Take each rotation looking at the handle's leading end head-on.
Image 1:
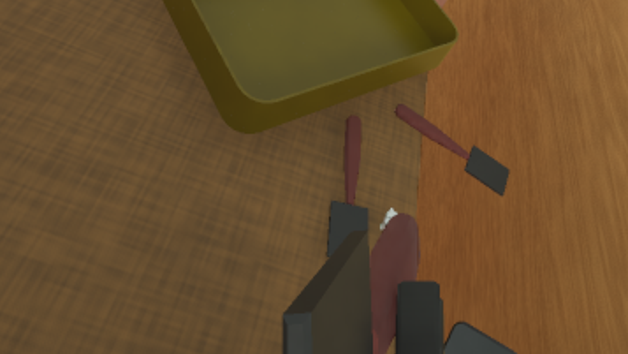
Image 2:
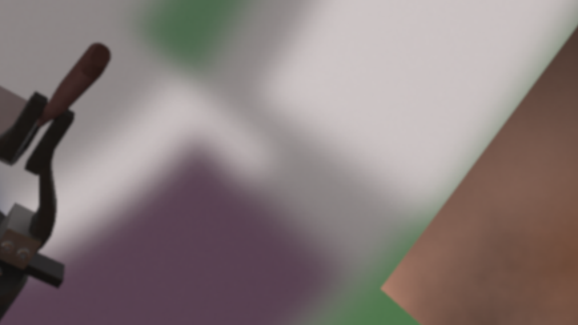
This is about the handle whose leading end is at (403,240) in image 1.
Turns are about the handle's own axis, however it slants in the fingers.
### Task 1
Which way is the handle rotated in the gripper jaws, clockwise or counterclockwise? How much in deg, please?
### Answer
Clockwise, 4°
